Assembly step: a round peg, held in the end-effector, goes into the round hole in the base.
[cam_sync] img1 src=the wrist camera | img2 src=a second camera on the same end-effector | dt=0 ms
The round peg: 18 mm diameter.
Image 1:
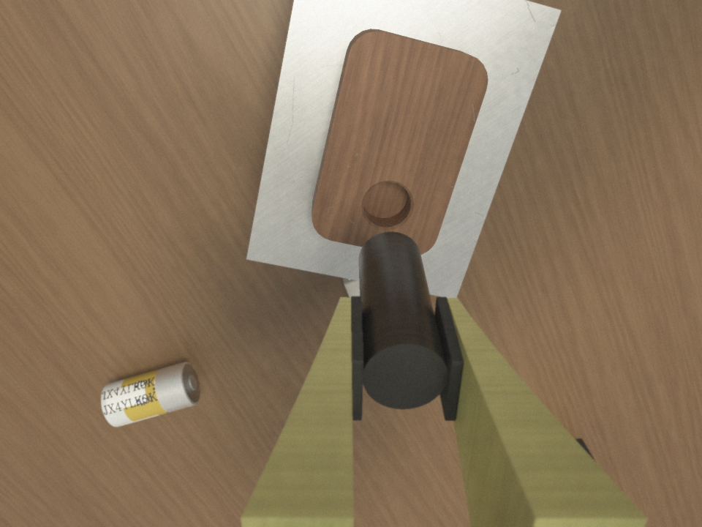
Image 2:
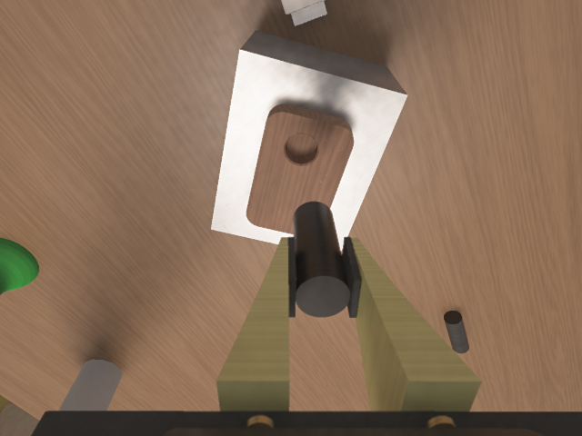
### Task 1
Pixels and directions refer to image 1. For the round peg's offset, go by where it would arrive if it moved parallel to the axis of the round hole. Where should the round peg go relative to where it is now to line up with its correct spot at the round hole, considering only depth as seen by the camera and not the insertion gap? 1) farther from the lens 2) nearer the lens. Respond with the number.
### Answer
1
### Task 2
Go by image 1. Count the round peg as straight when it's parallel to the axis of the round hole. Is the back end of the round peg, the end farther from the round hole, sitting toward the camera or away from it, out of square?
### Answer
Away from it
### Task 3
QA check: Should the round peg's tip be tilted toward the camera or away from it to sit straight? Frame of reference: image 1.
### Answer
The tip should be tilted 3° away from the camera.
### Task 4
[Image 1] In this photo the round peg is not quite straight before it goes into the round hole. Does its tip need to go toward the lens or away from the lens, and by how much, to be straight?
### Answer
Away from the lens, 3°
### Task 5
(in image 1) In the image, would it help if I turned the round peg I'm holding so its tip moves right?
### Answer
No
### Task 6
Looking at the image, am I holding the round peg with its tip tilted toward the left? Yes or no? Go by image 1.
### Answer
No
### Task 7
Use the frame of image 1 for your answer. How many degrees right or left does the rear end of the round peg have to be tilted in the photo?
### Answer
4° right.
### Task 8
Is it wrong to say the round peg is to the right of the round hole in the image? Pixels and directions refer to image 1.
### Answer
Yes
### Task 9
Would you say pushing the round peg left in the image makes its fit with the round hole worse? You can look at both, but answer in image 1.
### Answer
Yes
